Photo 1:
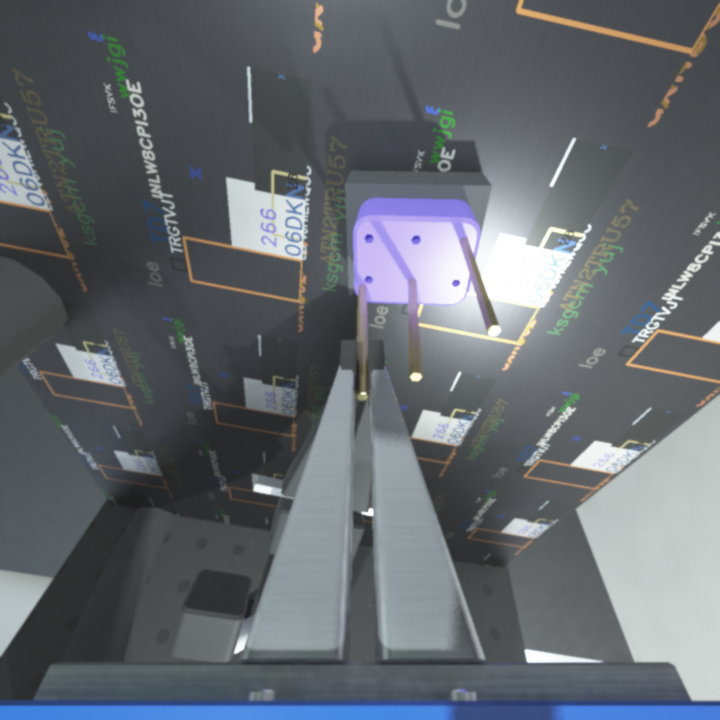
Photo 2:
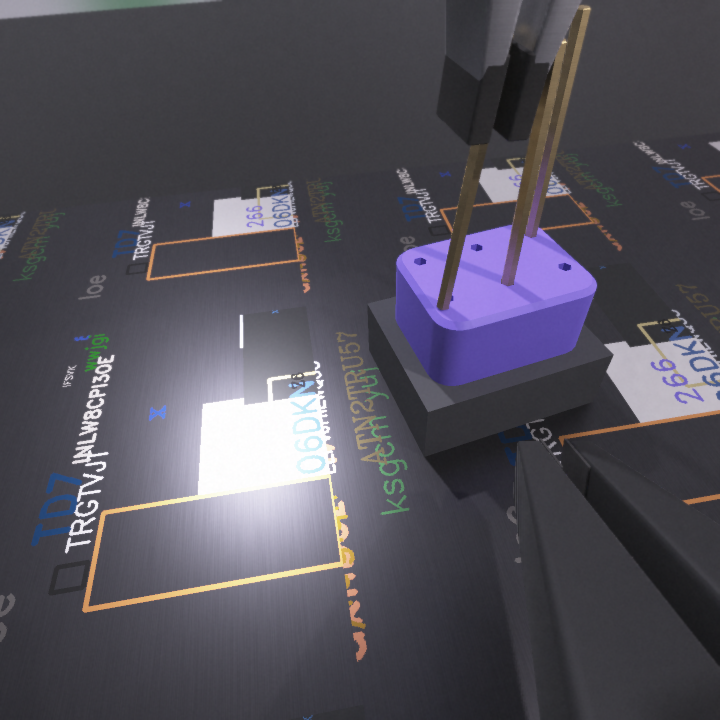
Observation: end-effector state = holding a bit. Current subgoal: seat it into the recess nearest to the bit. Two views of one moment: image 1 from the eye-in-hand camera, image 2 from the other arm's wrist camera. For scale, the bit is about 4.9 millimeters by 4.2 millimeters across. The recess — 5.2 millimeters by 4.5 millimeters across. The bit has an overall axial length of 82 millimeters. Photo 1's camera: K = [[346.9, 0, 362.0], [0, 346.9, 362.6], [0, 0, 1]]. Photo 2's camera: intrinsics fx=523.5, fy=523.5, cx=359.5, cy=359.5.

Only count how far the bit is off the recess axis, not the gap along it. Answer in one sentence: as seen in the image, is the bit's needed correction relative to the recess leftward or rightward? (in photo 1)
Its needed correction is rightward.

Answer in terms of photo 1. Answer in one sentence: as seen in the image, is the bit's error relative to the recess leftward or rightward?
Its error is leftward.

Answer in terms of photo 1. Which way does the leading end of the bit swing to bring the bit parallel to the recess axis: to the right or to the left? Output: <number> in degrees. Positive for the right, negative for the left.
5

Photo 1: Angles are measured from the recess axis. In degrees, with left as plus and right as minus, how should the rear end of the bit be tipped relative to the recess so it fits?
+5°

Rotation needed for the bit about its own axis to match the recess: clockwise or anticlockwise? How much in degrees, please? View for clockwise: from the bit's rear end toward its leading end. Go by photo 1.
0°

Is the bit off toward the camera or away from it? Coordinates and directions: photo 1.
away

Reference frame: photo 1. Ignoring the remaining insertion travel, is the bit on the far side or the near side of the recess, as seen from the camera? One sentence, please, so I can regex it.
It is on the far side.

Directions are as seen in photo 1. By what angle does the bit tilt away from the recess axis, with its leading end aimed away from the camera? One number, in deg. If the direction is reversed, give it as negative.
-1
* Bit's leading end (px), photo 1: (362, 286)
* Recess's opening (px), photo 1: (368, 279)
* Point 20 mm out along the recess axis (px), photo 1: (365, 298)
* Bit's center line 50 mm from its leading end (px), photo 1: (362, 343)
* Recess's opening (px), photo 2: (446, 297)
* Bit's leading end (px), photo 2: (442, 306)
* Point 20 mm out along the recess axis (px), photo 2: (452, 249)
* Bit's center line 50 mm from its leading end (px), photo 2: (474, 166)
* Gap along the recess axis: 0 mm
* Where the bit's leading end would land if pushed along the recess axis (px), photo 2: (442, 307)
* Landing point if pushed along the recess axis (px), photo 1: (362, 286)
